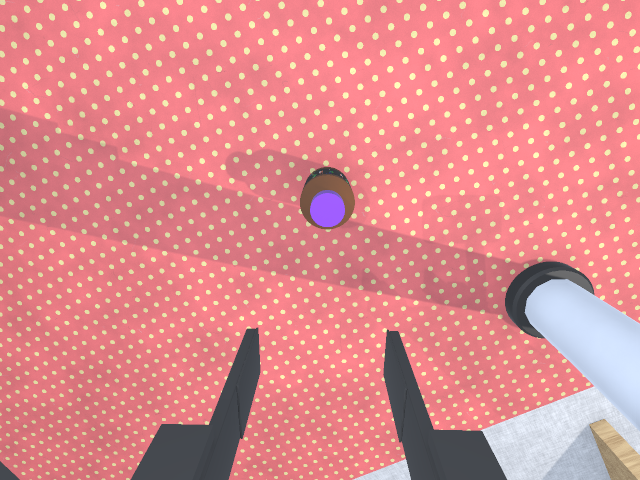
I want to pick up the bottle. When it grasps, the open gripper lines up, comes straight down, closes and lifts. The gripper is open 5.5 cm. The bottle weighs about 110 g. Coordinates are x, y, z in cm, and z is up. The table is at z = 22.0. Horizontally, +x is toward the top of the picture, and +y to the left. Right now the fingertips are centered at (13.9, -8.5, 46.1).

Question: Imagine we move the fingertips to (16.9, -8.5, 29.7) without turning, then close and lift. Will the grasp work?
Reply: Yes.

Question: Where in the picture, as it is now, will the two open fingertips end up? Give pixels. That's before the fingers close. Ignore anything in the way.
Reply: (292, 204) and (355, 205)

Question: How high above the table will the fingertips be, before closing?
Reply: 7.7 cm

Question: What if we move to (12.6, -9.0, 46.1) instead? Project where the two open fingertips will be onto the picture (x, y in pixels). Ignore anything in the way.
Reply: (272, 373) and (394, 376)

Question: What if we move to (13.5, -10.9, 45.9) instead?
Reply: (314, 355) and (437, 357)

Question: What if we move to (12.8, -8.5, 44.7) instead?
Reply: (266, 350) and (379, 352)

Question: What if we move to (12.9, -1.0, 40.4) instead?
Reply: (154, 305) and (245, 306)

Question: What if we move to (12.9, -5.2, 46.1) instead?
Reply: (188, 367) and (310, 369)

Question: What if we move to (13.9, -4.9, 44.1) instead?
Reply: (196, 324) and (306, 326)

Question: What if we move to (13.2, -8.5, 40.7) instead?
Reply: (276, 304) and (369, 306)

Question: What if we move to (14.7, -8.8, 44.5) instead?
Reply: (272, 313) and (387, 315)
